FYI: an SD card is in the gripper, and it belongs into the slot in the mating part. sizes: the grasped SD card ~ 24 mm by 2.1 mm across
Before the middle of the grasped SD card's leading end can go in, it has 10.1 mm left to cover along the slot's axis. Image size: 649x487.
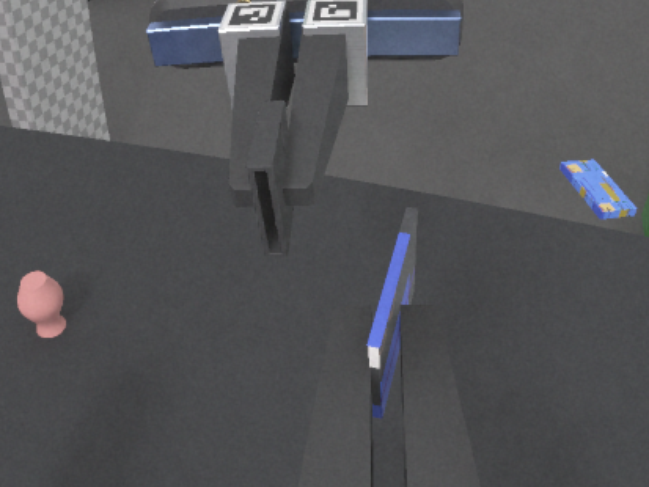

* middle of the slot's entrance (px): x=268, y=215
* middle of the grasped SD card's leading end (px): x=410, y=250
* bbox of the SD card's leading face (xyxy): [404, 206, 417, 289]
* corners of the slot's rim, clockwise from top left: x=253, y=171, x=266, y=171, x=281, y=253, x=270, y=253
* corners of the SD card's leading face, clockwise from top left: x=406, y=206, x=417, y=207, x=414, y=289, x=404, y=287
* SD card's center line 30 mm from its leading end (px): x=377, y=375
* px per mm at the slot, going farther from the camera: 3.3
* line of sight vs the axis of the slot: 46 degrees
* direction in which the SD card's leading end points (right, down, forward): [0.19, -0.73, 0.65]
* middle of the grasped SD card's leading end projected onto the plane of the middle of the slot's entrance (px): x=409, y=214
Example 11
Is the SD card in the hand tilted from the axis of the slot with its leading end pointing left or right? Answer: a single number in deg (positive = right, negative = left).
+13
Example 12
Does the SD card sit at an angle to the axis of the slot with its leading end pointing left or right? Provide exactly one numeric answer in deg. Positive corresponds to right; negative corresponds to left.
+13
